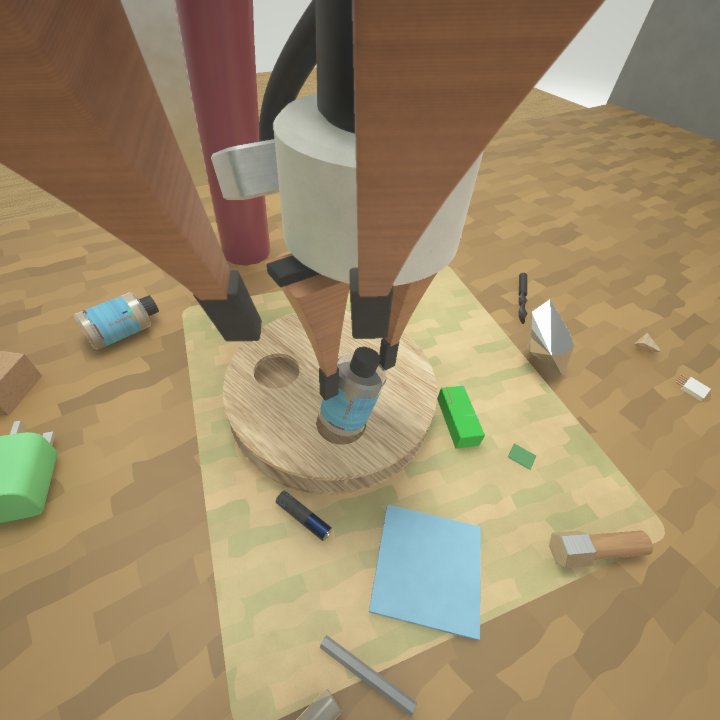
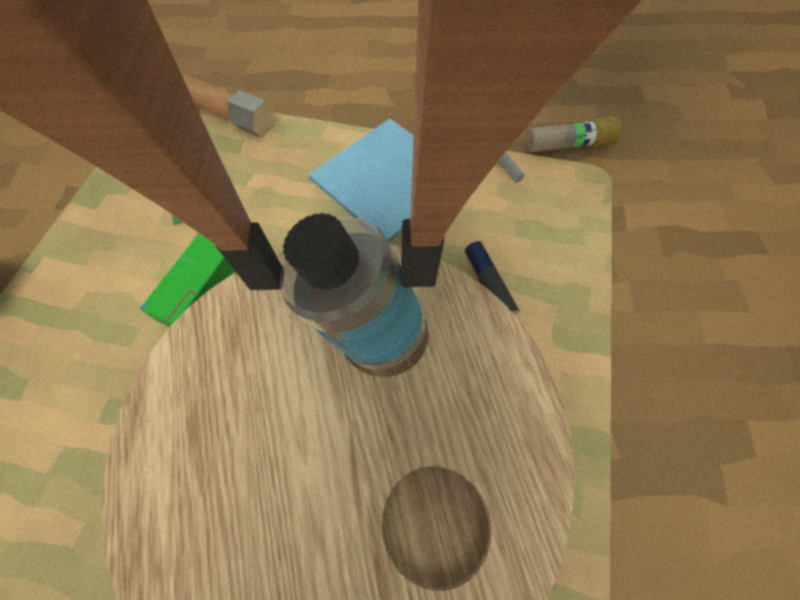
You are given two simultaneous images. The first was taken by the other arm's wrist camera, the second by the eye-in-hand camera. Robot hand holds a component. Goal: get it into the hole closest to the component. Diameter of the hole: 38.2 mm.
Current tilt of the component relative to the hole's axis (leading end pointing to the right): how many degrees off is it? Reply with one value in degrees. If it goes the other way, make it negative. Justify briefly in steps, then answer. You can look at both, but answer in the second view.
Leading end at (383, 328)
50 mm back along its center line: (334, 267)
If it were straight, that would be at (377, 265)
The difference has a component of 43.9 px to the left
At about 3.34 px/mm, that's 43.9 / 3.34 = 13.1 mm
Its back end leans asin(13.1 / 50) = 15° that way, so its leading end points to the right
Answer: 15

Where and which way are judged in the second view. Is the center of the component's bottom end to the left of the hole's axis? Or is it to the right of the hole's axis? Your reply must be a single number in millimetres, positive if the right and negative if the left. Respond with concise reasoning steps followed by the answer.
Leading end at (383, 328), hole at (384, 333)
Gap along the axis ≈ 5.4 mm
Pushed straight in, it lands at (383, 333)
Its miss has a component of 0.3 px to the left
Scale that way ≈ 2.34 px/mm
Offset = 0.3 / 2.34 = 0.1 mm
Answer: -0.1

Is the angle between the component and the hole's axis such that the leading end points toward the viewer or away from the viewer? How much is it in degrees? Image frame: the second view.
Toward, 2 degrees

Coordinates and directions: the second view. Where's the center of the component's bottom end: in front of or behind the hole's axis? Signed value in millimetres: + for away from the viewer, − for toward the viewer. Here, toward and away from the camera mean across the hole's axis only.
0.0

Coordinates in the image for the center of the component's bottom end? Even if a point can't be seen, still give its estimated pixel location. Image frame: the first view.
(341, 418)

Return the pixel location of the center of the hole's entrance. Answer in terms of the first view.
(341, 422)

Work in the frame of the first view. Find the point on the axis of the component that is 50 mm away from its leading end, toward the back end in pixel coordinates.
(361, 371)

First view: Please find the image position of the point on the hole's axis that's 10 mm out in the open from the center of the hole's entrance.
(341, 415)

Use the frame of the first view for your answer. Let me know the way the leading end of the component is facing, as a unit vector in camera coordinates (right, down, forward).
[-0.29, 0.73, 0.62]

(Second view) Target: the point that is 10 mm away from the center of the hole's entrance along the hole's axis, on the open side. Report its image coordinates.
(383, 324)

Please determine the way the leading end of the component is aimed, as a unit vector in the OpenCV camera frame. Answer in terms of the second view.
[0.27, 0.42, 0.87]

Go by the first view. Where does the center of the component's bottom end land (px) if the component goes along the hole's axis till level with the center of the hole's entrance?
(341, 422)
